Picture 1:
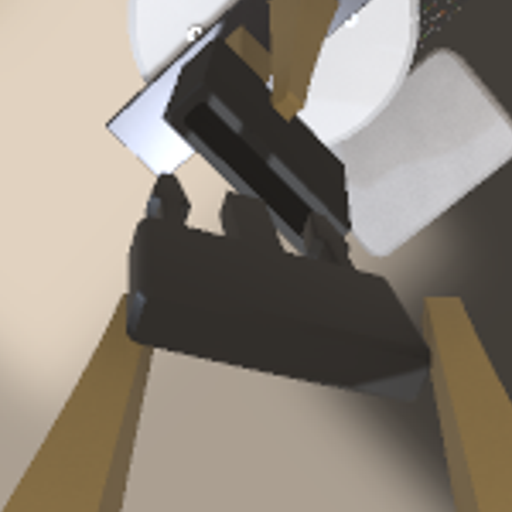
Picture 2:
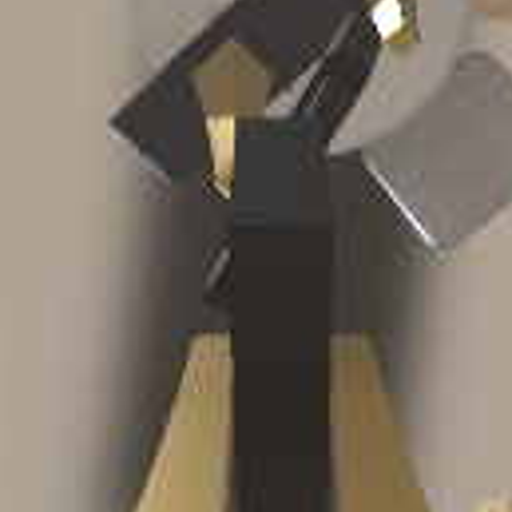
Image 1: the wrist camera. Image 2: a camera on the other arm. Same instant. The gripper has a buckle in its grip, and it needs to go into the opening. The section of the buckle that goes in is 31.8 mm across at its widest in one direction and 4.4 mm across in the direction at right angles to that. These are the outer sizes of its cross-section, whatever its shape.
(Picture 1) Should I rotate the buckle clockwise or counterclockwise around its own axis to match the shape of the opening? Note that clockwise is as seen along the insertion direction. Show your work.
Across its tip, its midline runs from (156, 183) to (323, 228)
Matched to the opening, that would run from (178, 146) to (300, 262)
So it's rolled about 29° counterclockwise
=> Clockwise

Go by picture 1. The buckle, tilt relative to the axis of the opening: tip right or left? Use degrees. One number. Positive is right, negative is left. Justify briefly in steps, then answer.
Tip at (241, 206)
50 mm back along its center line: (286, 349)
If it were straight, that would be at (218, 396)
The difference has a component of 62.9 px right
At about 8.84 px/mm, that's 62.9 / 8.84 = 7.1 mm
Its tail end leans asin(7.1 / 50) = 8° that way, so its tip points left
=> -8

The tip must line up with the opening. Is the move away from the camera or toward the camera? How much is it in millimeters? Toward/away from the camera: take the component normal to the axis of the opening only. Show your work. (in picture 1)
Picture 1: tip at (241, 206), opening at (258, 176)
Picture 2: tip at (259, 231), opening at (280, 257)
Let g be the gap along the axis, d the offset away from picture 1's camera, and s the offset to the right in picture 1
s ≈ -2.3 mm
In picture 1 it looks 5.1 mm out along the axis: 0.41 g + 0.91 d + 0.02 s = 5.1
In picture 2 it looks -2.7 mm across the axis (right is positive): -0.76 d + 0.65 s = -2.7
Solving: g = 9.0 mm, d = 1.6 mm
=> 1.6 mm toward

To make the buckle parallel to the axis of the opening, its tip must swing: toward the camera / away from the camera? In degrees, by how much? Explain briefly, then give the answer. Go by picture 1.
Tip at (241, 206)
50 mm back along its center line: (286, 349)
If it were straight, that would be at (218, 396)
The difference has a component of 48.5 px toward the camera
At about 7.08 px/mm, that's 48.5 / 7.08 = 6.9 mm
Its tail end leans asin(6.9 / 50) = 8° that way, so its tip points away from the camera
=> 8° toward

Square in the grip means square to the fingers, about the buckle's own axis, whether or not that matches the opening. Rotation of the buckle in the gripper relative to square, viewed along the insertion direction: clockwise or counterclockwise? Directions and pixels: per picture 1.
Clockwise

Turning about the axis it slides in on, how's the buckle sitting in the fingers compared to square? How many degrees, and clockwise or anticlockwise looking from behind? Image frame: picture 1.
18 degrees clockwise
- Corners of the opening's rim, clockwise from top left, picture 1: (180, 119), (202, 99), (333, 230), (311, 248)
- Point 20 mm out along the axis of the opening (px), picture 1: (253, 230)
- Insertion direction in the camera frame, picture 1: [-0.01, -0.43, 0.90]
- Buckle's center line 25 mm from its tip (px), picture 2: (294, 158)
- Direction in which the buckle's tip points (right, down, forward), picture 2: [-0.18, 0.45, -0.88]
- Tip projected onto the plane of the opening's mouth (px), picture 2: (258, 263)
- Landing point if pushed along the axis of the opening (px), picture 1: (244, 183)
